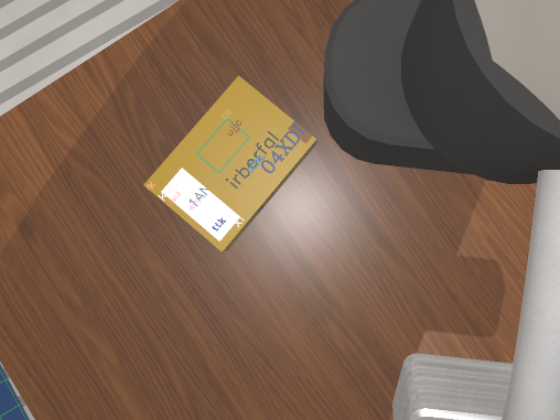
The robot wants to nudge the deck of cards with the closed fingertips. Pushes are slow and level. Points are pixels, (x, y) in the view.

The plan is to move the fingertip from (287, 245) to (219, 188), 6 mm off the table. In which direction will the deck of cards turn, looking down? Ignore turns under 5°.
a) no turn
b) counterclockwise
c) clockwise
c
